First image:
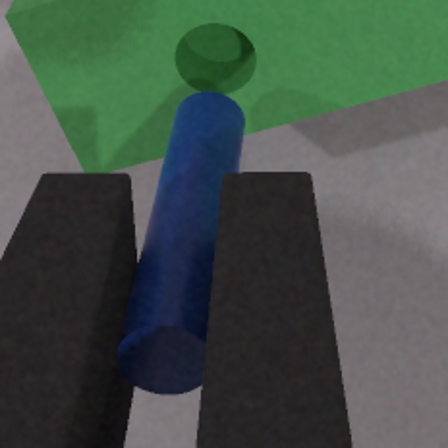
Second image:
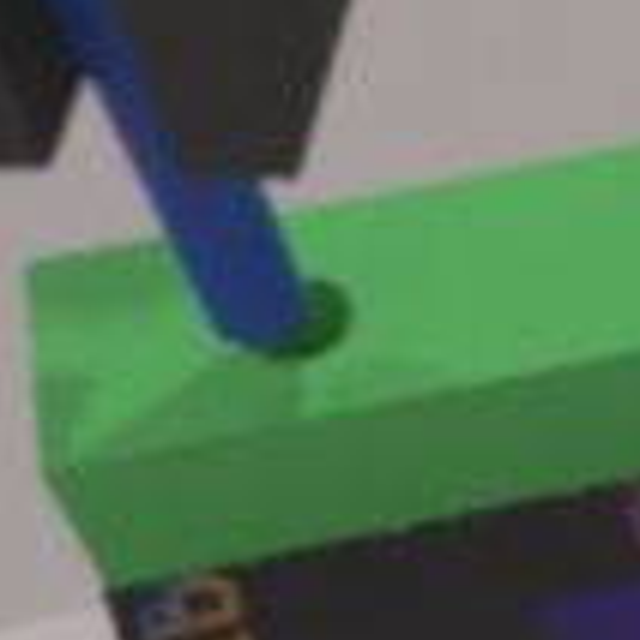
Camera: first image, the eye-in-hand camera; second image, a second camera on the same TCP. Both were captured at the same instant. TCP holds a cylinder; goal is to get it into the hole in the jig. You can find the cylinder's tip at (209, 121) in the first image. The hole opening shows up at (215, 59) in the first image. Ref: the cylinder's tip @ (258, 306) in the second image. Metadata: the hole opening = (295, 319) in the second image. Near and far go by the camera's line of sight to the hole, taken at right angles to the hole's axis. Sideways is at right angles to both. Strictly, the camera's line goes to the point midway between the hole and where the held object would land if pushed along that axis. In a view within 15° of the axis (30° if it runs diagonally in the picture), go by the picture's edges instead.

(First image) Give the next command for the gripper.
Move the cylinder 5 mm toward the camera. Then guide it straight in.
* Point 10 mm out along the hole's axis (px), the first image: (208, 105)
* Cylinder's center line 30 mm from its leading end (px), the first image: (173, 316)
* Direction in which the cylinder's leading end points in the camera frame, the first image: [0.03, -0.47, 0.88]
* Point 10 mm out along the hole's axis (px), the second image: (260, 226)
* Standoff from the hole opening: 6 mm
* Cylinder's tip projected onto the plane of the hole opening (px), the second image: (279, 361)
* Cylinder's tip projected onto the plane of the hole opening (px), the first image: (214, 93)
